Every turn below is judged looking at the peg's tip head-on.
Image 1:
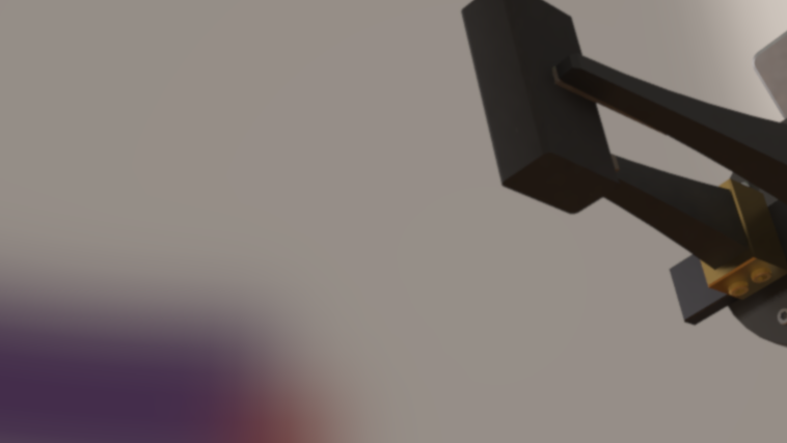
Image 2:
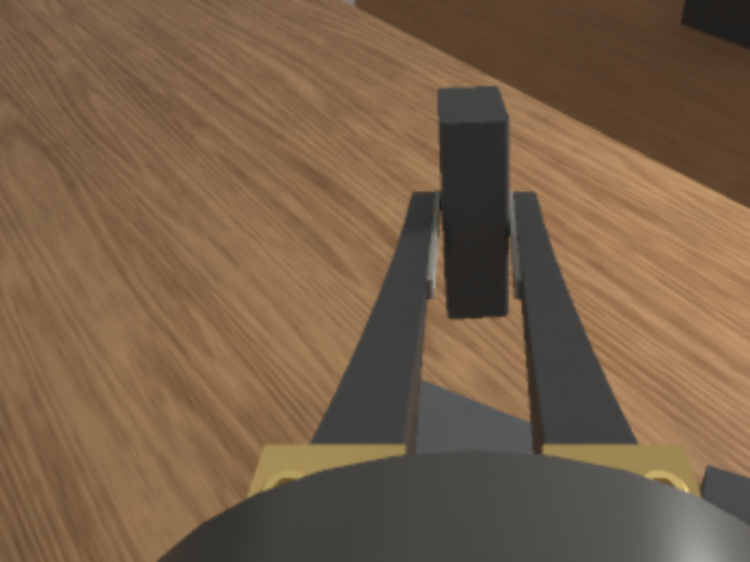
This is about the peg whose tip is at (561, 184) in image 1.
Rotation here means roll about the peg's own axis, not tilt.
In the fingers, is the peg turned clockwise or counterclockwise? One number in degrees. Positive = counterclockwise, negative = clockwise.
-4
